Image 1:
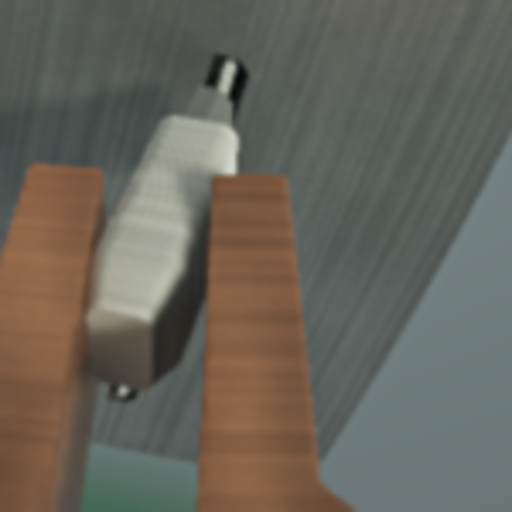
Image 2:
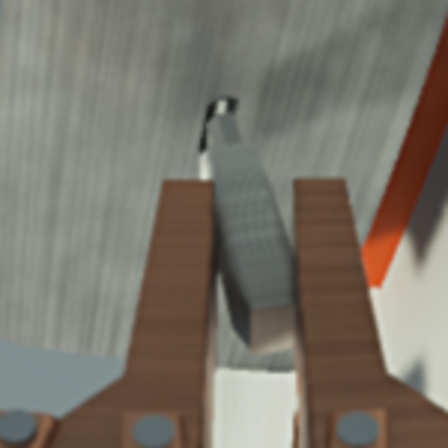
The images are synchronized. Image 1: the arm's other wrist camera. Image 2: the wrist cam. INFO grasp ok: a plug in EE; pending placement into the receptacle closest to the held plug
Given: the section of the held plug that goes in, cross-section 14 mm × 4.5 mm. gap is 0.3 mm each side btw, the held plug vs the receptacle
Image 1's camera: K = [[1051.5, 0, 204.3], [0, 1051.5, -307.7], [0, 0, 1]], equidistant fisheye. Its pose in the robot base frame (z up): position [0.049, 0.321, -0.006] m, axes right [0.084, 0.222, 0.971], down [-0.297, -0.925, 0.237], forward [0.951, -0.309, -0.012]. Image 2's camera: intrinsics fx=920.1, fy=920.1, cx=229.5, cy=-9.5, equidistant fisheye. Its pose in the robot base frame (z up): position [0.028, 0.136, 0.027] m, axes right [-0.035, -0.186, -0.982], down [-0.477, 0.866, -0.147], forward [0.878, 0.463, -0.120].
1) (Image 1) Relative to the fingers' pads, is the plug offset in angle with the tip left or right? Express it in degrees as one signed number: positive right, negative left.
12
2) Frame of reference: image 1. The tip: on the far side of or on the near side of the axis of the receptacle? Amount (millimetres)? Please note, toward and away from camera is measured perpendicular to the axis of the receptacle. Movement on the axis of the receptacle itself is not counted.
1.2 mm to the far side
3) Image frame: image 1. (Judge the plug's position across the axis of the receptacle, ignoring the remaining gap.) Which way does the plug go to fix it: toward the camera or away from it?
Toward the camera, 1.2 mm.
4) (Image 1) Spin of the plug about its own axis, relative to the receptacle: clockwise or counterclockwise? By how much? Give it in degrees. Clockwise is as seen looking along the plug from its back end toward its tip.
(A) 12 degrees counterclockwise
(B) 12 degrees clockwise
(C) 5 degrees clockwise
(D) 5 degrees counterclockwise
A
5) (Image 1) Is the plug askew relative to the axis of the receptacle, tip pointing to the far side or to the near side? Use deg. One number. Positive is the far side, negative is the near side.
5
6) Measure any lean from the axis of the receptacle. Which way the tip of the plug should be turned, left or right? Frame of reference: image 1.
It should be turned to the left.
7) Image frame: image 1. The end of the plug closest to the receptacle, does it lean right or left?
It leans right.
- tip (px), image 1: (214, 131)
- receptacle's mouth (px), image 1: (221, 98)
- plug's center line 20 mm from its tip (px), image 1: (173, 229)
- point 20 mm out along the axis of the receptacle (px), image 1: (208, 204)
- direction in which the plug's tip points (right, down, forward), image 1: [0.24, -0.20, 0.95]
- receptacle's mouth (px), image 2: (217, 129)
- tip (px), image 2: (220, 143)
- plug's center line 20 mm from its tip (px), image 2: (243, 228)
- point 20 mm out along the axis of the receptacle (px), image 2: (220, 205)
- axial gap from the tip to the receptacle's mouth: 5.3 mm
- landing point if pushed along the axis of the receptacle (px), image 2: (219, 124)
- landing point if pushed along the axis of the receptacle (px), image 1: (217, 105)
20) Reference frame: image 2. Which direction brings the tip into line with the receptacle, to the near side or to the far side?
far side
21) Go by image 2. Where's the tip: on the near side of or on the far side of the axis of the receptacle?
near side
